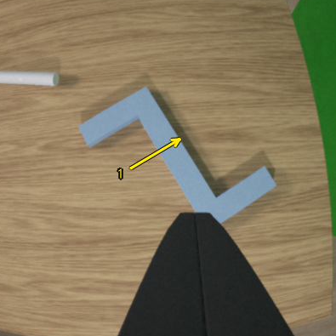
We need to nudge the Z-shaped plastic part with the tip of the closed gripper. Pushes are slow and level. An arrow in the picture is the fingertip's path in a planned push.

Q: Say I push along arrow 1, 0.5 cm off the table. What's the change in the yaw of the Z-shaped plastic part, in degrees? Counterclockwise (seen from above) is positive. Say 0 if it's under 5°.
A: -11
